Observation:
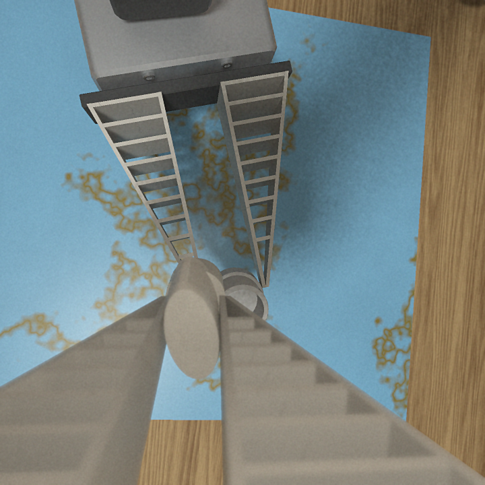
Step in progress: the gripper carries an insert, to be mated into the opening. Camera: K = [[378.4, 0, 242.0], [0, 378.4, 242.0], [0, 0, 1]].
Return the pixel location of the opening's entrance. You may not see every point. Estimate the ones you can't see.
[242, 311]
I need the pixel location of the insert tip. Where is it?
[196, 282]
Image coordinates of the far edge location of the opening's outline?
[248, 331]
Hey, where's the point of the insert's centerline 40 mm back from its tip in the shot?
[192, 327]
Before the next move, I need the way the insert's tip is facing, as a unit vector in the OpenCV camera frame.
[-0.09, -0.19, 0.98]
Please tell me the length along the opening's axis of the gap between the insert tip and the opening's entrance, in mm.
18.7 mm
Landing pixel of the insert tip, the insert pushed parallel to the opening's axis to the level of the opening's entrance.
[194, 269]
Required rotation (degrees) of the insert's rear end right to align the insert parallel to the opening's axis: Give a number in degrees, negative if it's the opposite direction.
4
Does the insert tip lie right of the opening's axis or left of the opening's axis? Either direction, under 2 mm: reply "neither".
Left
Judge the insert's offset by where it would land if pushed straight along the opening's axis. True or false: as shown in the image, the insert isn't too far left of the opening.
False
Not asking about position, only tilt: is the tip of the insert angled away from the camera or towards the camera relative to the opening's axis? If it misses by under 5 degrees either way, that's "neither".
neither
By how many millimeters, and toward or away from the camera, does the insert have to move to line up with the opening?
24.7 mm away from the camera.
